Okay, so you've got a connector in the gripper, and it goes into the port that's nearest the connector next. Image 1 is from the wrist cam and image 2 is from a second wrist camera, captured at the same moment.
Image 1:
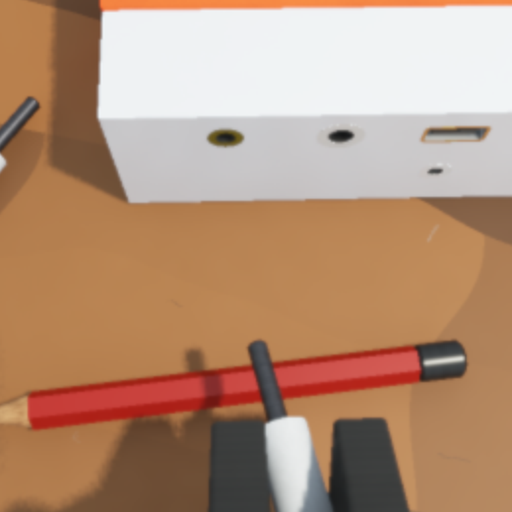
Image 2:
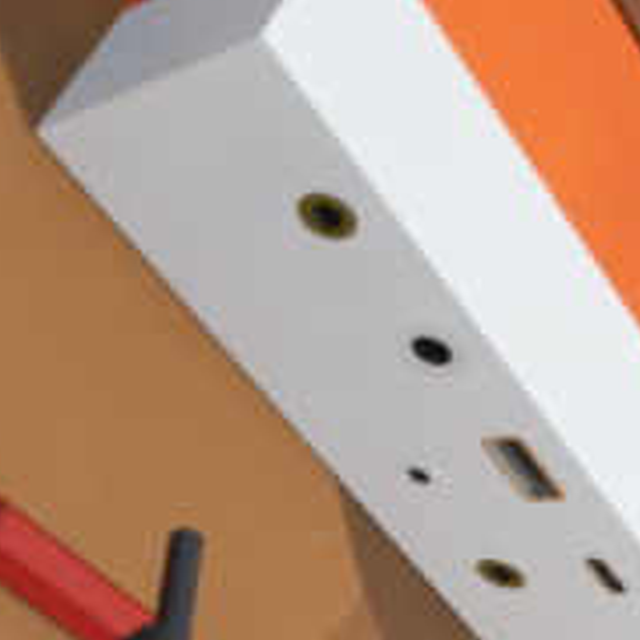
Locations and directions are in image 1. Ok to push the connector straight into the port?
Not yet. Swing the connector's tail end 12.8° left and 12.4° farther from the camera, pivoting on its tip. Shift the connector 5.4 mm left and 1.3 mm closer to the camera. Then slide it straight in.
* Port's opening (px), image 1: [225, 138]
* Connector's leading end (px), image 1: [256, 343]
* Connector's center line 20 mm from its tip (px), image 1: [283, 438]
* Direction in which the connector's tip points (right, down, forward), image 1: [-0.25, -0.84, 0.49]
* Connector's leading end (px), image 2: [187, 533]
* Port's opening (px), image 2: [326, 216]
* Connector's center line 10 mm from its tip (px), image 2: [174, 616]
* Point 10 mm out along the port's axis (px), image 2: [294, 273]
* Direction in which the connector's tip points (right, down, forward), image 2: [0.18, -0.85, 0.49]
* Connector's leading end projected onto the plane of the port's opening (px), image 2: [342, 248]
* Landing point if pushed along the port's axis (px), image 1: [250, 140]
